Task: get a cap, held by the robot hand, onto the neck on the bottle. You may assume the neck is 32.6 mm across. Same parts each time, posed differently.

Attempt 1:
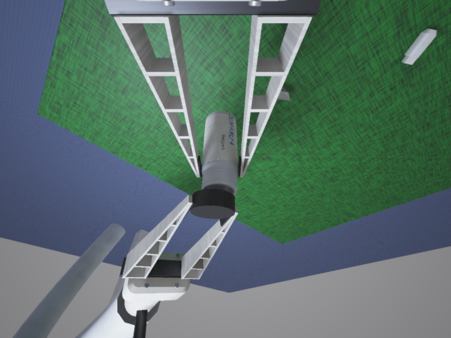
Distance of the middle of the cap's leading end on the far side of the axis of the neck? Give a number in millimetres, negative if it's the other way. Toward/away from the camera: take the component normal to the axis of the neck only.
-4.8
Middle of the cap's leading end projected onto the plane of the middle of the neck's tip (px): (213, 189)
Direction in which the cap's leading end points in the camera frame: [0.02, -0.86, 0.51]

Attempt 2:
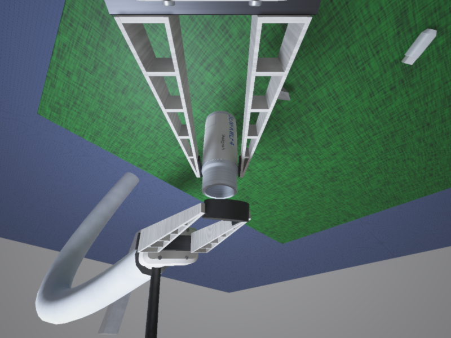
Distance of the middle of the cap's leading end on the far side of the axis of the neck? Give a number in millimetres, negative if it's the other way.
-11.3
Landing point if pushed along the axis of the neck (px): (226, 186)
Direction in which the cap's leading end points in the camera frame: [0.08, -0.95, 0.31]

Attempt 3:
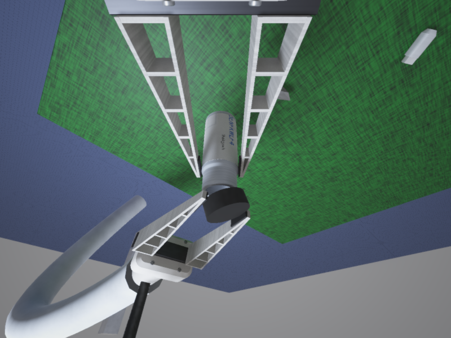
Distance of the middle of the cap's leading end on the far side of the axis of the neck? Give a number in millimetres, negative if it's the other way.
-6.6
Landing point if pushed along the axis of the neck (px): (223, 188)
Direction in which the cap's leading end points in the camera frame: [-0.31, -0.80, 0.52]
